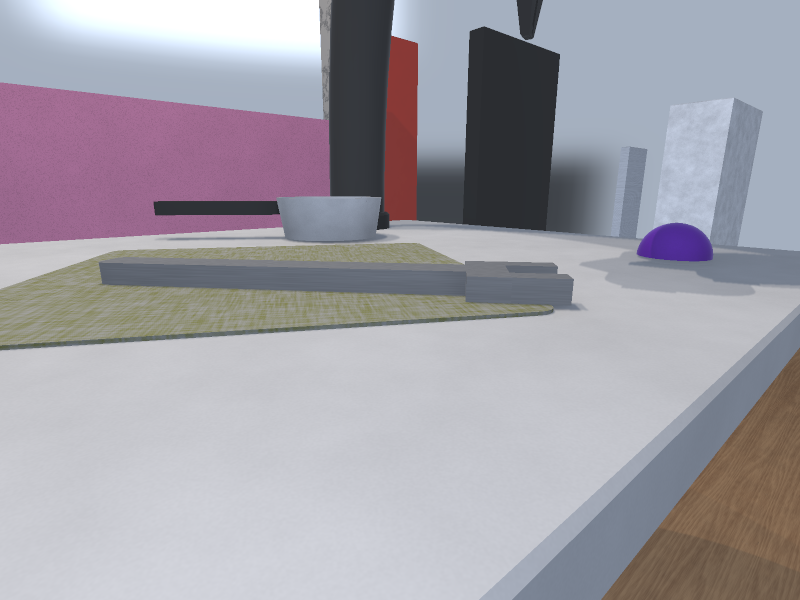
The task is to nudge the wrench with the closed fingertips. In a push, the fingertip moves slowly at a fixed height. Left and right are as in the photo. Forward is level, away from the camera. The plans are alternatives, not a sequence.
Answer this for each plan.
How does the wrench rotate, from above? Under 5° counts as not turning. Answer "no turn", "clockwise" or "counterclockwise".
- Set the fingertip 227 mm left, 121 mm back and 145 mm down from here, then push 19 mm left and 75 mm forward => clockwise
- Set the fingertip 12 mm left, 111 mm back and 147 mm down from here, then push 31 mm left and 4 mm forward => no turn
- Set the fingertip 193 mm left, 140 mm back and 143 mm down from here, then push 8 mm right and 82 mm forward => clockwise
